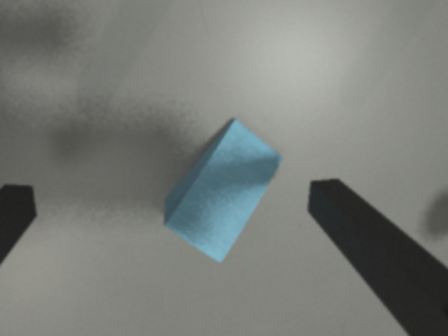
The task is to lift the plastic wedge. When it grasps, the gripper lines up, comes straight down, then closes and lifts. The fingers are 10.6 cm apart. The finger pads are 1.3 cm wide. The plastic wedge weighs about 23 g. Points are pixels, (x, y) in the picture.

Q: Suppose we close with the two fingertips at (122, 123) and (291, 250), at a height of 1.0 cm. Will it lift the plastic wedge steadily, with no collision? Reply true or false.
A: true
